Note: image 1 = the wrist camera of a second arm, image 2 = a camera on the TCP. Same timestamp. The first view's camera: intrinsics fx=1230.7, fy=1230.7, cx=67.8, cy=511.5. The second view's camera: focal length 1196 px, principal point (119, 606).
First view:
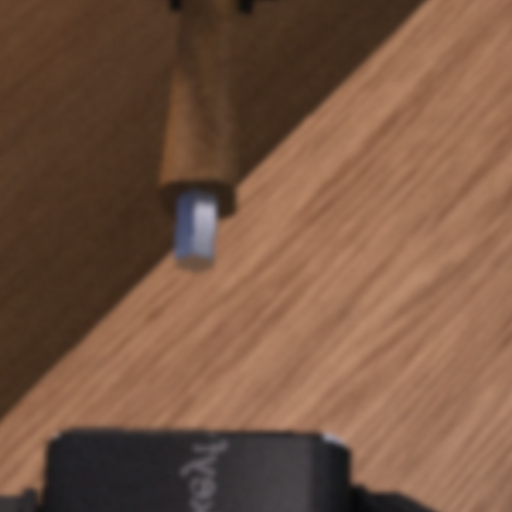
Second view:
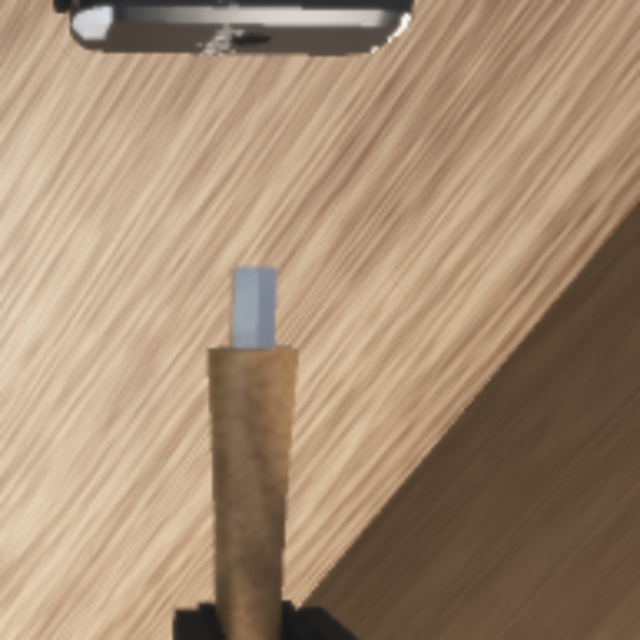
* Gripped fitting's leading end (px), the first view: (194, 263)
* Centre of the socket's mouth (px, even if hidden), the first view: (191, 449)
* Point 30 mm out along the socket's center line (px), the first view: (203, 246)
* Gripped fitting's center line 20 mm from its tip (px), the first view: (202, 136)
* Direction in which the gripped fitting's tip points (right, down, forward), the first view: [-0.08, 0.96, -0.26]
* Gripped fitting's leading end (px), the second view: (253, 267)
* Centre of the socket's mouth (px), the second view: (246, 39)
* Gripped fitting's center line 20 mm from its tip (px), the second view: (250, 430)
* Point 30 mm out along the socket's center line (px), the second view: (242, 297)
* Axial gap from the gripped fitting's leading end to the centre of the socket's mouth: 26 mm
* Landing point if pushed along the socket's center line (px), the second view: (257, 36)
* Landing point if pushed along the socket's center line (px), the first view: (182, 444)
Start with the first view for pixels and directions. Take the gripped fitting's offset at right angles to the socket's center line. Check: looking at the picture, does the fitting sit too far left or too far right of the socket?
Too far left
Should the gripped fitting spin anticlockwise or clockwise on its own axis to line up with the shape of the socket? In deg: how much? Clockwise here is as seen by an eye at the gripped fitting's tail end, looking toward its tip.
Can't tell exactly from this view: somewhere between 25° clockwise and 12° anticlockwise. I'd look again from closer, or from another side.
